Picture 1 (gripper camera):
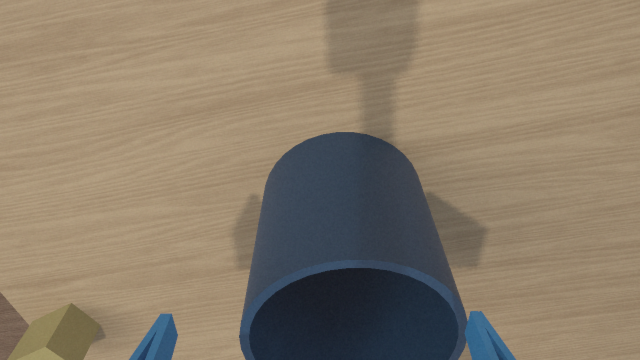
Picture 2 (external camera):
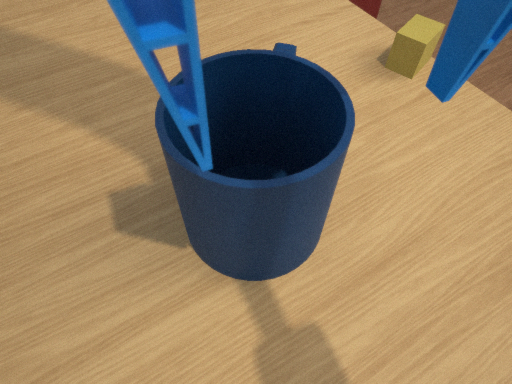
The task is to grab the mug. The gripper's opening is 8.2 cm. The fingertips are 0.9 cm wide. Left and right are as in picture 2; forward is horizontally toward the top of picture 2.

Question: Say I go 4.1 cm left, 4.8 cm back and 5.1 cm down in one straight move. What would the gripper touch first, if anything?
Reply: Nothing
